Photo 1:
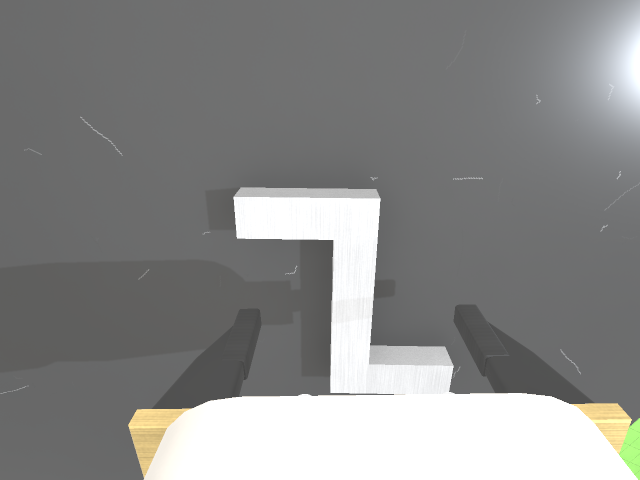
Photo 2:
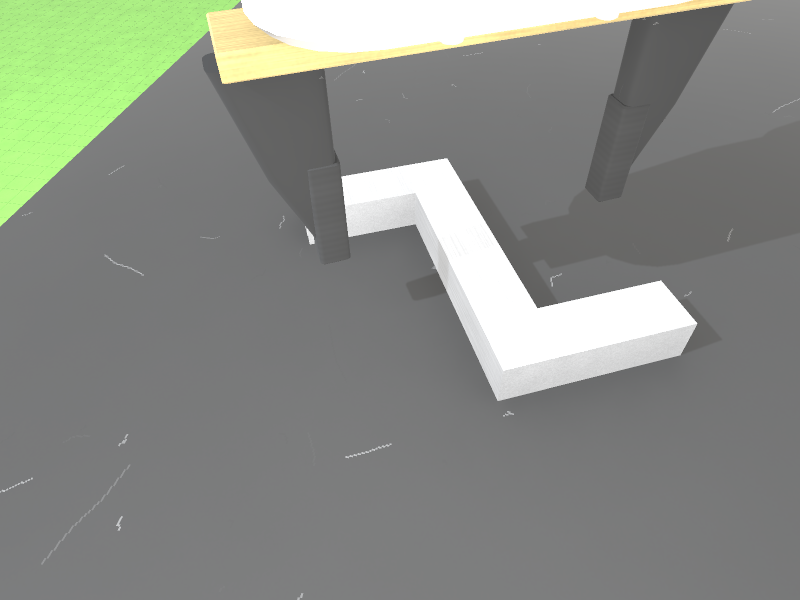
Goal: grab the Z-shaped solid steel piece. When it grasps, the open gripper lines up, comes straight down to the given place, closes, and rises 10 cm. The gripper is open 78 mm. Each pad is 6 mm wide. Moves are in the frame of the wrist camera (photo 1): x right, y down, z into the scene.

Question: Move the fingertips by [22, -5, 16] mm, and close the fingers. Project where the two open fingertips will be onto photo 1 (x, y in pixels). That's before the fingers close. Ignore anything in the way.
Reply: [315, 298] and [490, 295]

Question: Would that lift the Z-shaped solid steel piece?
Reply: Yes.
